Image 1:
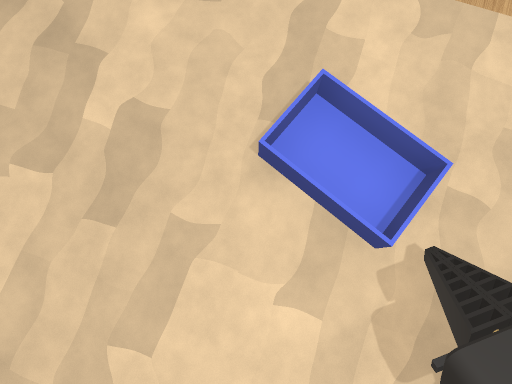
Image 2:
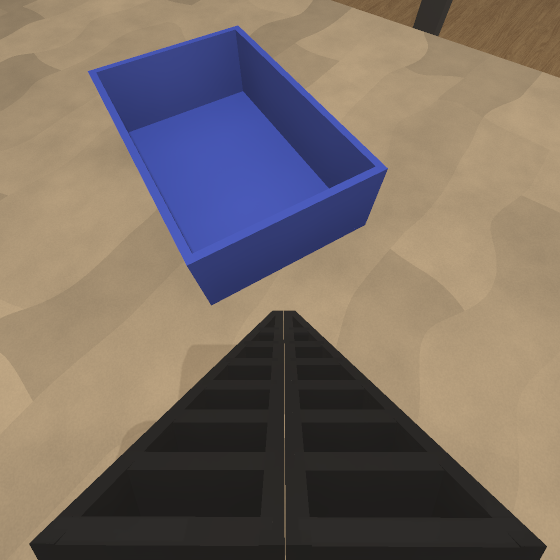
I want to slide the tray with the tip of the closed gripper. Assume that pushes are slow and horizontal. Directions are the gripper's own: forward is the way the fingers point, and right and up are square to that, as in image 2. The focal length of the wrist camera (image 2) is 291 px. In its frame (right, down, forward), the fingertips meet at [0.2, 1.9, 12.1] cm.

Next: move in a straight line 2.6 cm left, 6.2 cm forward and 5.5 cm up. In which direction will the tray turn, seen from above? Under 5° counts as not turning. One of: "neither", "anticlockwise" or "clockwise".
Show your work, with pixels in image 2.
The push goes from [283, 326] to [235, 178].
In image 2, it goes mostly up.
The center of mass is at [228, 156]. Projected to the push's height, it's at [225, 144].
The push's line passes through the center of mass.
Pushing up, through the center of mass, slides it with almost no turn.
Answer: neither
